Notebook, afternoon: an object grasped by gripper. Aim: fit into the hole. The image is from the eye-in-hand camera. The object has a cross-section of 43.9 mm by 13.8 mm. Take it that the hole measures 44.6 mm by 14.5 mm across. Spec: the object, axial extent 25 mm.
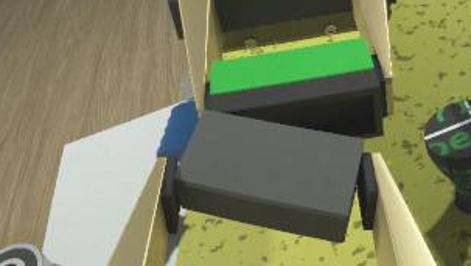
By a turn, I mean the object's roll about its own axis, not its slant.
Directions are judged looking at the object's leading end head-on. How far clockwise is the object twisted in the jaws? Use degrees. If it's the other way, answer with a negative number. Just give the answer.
+2
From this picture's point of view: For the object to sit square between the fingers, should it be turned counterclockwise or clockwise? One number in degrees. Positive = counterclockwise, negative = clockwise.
-2
